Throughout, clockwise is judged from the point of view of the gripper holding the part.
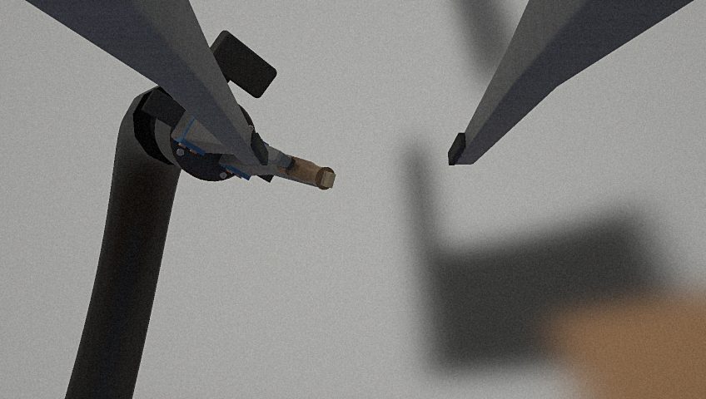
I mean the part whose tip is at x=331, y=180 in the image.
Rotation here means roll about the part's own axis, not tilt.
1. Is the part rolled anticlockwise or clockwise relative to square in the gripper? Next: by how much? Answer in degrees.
16° clockwise
